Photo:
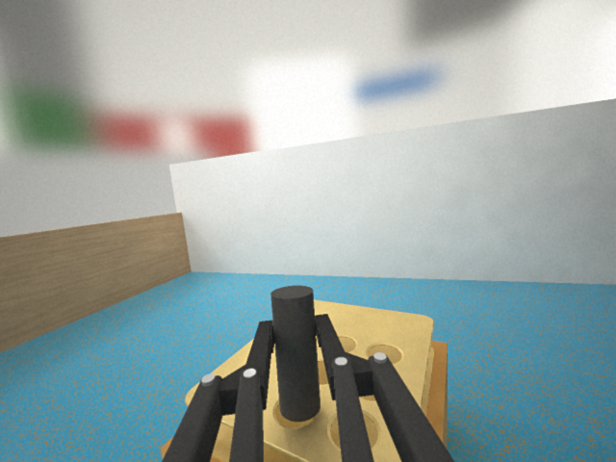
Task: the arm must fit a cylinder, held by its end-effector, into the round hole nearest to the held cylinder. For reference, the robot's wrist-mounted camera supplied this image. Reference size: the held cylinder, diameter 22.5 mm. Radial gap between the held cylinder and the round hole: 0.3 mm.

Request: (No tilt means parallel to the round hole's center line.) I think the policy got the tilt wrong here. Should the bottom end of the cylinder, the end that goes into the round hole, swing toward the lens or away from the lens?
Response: away
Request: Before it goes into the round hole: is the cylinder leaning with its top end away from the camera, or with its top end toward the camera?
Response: away
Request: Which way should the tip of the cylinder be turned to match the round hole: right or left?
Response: Right
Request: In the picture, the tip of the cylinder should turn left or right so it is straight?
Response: right
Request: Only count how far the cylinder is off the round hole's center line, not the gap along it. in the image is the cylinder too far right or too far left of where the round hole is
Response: too far right
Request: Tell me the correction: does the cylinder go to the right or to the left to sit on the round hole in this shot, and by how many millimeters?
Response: To the left, 2.2 millimeters
